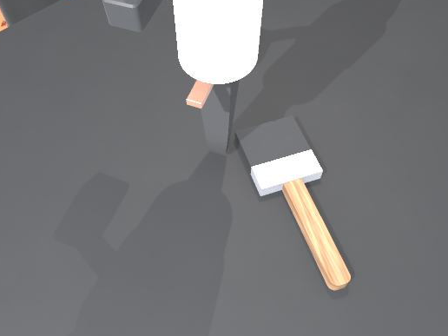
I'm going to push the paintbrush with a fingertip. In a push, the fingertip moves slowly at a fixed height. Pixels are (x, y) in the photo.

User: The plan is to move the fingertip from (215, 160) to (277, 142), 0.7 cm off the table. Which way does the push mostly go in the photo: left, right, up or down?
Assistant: right

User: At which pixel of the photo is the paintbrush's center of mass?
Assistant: (289, 179)

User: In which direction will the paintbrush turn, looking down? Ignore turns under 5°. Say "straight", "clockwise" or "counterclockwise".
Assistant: clockwise
